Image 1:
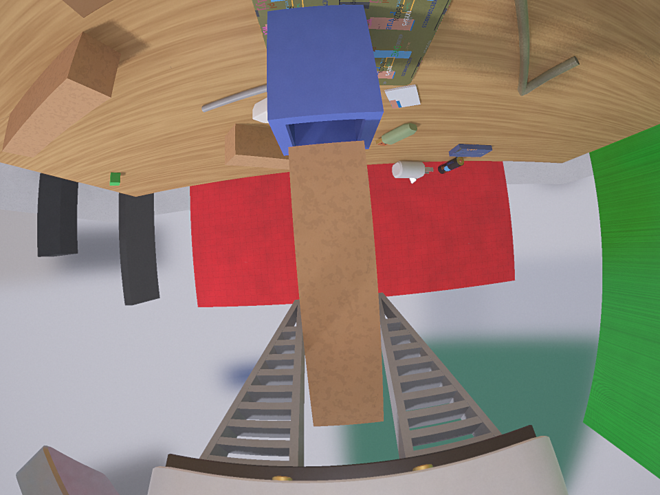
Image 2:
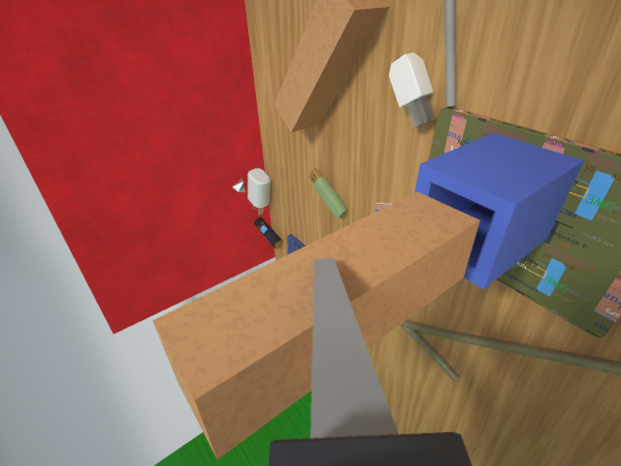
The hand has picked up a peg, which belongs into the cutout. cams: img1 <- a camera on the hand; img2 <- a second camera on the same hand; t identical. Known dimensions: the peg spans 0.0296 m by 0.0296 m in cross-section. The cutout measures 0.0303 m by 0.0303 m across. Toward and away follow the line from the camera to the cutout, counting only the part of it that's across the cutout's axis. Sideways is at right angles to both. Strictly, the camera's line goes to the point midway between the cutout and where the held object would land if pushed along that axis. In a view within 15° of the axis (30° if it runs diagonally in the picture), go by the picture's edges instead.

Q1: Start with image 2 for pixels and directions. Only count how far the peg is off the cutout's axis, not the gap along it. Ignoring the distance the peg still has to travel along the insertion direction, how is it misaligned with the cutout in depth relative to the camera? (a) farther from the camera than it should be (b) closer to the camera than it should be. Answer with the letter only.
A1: b

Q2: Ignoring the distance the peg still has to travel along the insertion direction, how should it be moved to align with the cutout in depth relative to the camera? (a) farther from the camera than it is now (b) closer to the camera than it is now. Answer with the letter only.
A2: a

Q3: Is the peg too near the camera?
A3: Yes
